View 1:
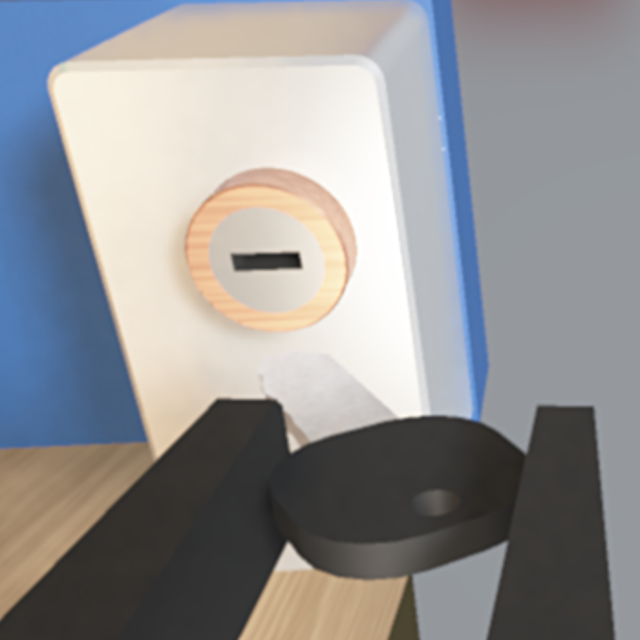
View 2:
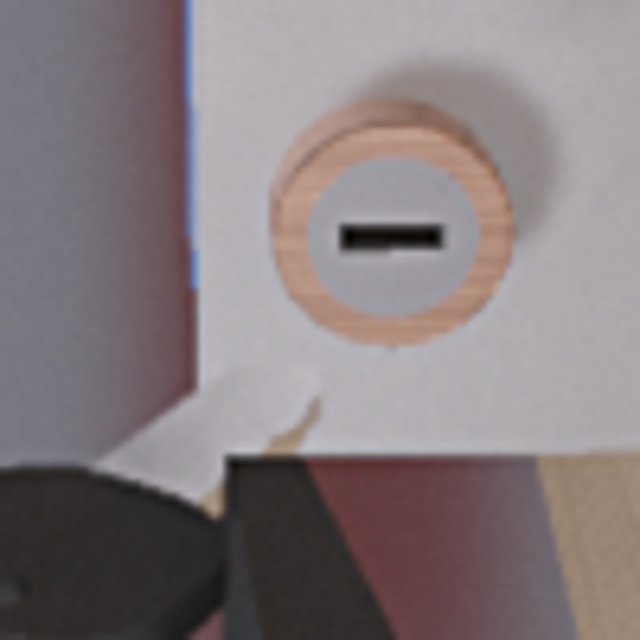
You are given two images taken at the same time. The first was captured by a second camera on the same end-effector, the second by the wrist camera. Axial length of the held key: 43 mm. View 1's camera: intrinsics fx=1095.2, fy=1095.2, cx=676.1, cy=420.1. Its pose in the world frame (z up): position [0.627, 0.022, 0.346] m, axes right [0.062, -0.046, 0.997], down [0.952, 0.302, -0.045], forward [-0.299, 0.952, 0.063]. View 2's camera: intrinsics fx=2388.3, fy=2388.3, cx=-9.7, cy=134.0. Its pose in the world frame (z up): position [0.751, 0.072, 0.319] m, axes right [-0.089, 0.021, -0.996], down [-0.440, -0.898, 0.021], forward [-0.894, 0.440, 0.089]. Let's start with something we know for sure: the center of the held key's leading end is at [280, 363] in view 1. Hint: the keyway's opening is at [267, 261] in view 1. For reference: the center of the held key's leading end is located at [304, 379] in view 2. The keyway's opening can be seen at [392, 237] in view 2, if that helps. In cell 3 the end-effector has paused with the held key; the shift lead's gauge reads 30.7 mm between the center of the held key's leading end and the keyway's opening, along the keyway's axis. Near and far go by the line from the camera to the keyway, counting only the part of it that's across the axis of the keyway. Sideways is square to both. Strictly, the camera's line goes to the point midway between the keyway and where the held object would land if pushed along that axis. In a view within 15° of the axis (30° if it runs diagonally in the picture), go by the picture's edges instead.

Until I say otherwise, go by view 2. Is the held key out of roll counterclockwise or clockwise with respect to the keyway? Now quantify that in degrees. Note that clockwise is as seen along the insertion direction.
clockwise, 2.2°
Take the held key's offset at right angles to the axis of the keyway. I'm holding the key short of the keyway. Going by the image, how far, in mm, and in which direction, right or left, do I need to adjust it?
9 mm, right
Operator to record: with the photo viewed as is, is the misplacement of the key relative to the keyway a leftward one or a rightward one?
Leftward
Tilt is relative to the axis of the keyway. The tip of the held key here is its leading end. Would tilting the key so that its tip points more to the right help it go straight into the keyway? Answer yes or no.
no
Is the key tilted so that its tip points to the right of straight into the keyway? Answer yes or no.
yes
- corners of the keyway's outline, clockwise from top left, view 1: [230, 253], [300, 251], [303, 269], [234, 271]
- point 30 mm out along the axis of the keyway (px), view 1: [196, 363]
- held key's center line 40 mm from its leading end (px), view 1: [443, 528]
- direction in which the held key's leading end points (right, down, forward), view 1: [-0.59, -0.36, 0.72]
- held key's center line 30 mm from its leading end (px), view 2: [75, 552]
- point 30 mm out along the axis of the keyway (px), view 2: [425, 374]
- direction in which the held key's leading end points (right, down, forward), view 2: [0.59, -0.29, 0.76]
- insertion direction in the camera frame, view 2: [0.08, -0.29, 0.95]
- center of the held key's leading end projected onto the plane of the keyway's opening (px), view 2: [288, 238]
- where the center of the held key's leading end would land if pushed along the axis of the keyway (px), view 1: [336, 259]
